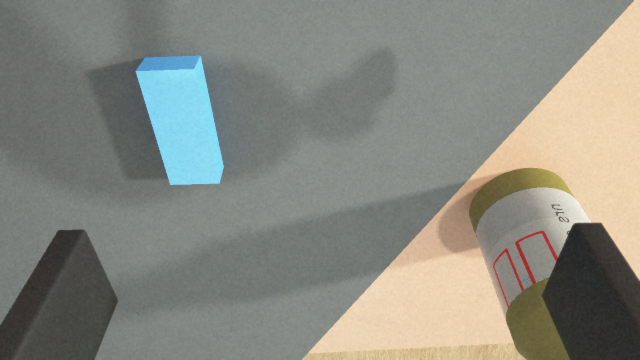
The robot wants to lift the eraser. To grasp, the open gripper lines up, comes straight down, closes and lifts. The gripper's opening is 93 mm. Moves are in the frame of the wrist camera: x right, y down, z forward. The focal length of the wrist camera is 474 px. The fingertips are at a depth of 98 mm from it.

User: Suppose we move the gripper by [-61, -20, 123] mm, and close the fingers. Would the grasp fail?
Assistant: No.

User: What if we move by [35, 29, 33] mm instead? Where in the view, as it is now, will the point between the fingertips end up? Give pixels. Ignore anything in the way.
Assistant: [453, 348]

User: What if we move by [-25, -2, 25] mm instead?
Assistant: [228, 240]

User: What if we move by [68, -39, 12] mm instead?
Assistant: [617, 86]

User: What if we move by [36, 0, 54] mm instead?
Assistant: [438, 234]

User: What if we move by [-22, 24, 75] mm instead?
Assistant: [265, 293]
